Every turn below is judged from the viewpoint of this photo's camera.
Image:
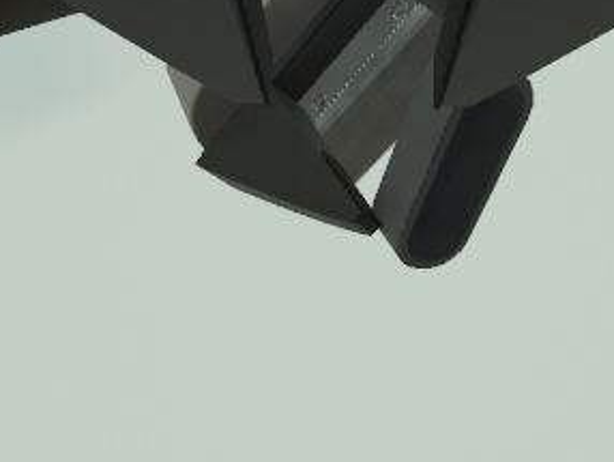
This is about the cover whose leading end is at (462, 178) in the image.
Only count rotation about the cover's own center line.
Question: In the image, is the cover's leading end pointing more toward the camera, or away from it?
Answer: toward

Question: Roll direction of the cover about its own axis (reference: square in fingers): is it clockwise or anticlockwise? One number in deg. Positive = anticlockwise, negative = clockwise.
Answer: 27

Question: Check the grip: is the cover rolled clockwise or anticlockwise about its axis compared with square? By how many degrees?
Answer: anticlockwise, 27°
